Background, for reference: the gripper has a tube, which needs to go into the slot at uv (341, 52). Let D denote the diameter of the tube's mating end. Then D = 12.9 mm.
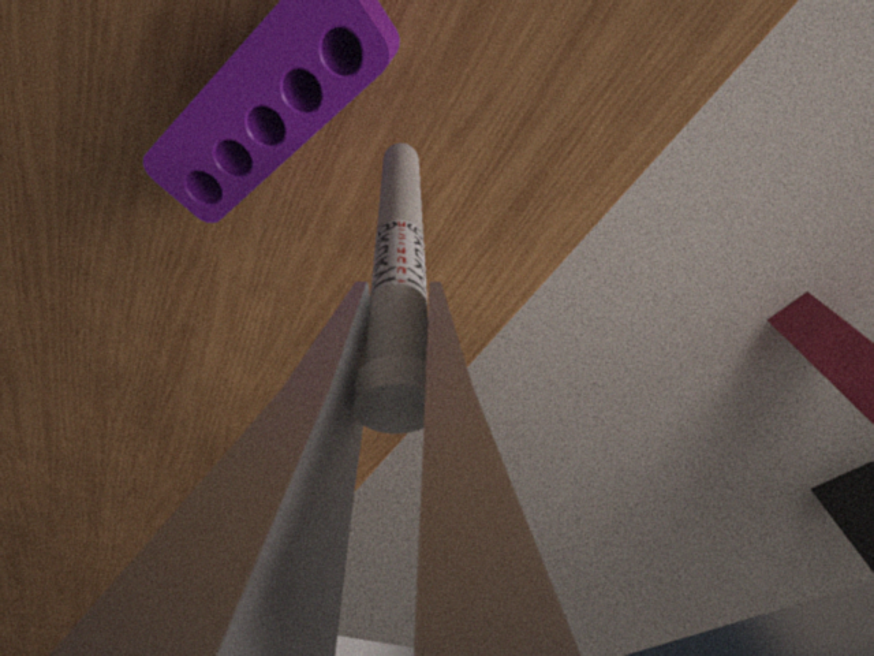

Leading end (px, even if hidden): [401, 160]
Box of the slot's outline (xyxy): [321, 27, 361, 76]
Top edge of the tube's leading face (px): [400, 143]
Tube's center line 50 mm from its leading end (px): [399, 233]
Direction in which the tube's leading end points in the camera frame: [-0.06, -0.70, 0.71]
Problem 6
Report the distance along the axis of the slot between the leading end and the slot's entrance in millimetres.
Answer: Hard to tell from nearly end-on: about 4 to 22 mm. A side view would settle it.
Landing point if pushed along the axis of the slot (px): [403, 148]
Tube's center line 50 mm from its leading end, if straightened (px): [388, 217]
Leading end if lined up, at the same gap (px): [333, 57]
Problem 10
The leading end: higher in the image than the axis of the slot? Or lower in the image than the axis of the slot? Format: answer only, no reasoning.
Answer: Lower
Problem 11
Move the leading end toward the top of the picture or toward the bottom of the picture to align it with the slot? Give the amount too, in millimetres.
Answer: Up, 31.6 mm
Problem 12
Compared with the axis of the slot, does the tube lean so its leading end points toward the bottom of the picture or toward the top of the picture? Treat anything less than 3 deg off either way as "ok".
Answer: Up
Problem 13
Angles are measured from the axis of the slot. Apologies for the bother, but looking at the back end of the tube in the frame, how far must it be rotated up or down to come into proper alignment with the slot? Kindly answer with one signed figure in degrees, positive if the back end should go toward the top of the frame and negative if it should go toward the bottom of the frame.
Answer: +5°
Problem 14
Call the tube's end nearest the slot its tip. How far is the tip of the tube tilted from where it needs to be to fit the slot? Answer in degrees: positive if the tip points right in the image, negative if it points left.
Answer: -3°
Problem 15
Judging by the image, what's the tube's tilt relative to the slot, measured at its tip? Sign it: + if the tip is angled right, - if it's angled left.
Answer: -3°
